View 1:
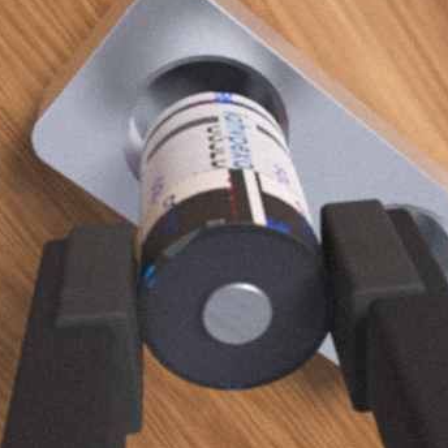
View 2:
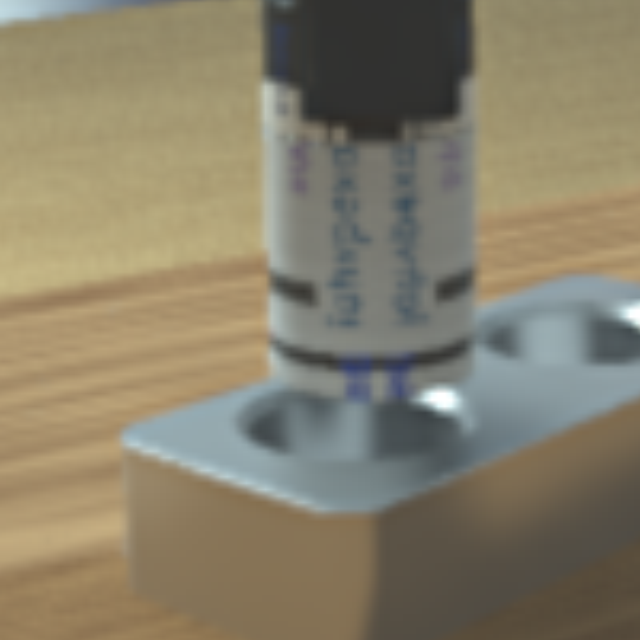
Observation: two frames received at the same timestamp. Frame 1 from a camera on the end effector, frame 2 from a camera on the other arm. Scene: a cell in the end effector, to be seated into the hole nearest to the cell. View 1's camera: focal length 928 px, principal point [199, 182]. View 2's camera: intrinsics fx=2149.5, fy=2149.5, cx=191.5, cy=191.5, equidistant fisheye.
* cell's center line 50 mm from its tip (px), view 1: [231, 276]
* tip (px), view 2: [373, 367]
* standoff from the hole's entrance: 8.0 mm
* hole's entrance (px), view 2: [355, 418]
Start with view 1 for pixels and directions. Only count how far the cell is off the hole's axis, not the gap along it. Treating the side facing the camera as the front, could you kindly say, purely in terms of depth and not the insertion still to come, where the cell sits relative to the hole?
Behind it
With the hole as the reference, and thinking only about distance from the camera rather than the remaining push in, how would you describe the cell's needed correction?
Closer to the camera
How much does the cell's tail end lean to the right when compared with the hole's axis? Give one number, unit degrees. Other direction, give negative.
0
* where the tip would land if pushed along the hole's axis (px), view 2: [374, 415]
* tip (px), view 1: [213, 161]
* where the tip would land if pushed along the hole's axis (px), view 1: [211, 147]
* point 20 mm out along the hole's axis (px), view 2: [354, 298]
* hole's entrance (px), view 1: [205, 135]
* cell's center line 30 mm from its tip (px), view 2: [370, 184]
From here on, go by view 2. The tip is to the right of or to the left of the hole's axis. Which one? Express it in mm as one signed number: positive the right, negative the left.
2.9
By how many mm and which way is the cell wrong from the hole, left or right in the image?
2.9 mm right
